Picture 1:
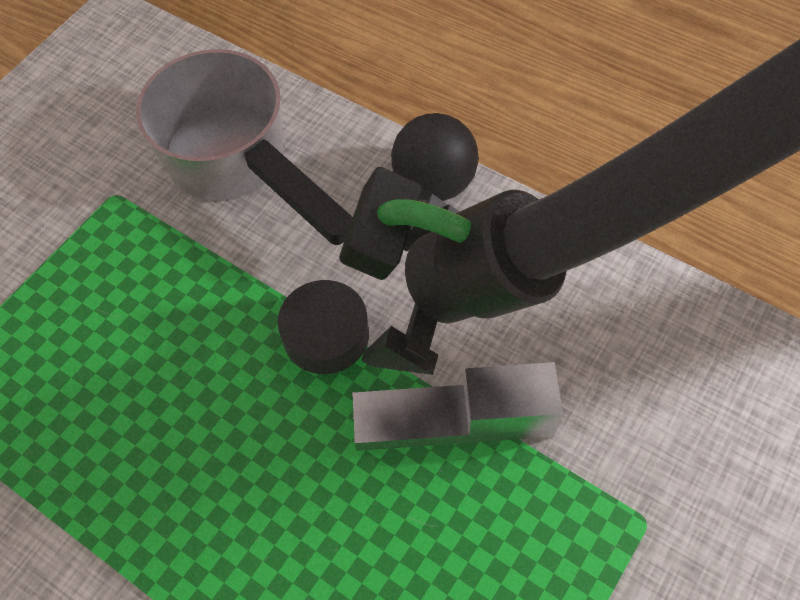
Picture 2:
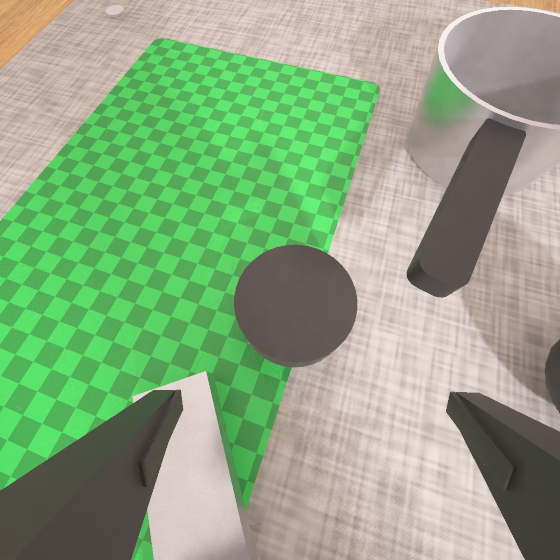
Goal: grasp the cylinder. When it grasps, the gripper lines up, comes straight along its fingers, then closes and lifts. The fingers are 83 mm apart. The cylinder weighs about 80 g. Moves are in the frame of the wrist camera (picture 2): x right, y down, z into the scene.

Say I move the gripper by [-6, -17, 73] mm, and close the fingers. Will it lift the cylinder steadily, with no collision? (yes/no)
yes

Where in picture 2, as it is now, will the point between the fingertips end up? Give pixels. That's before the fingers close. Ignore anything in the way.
[287, 315]
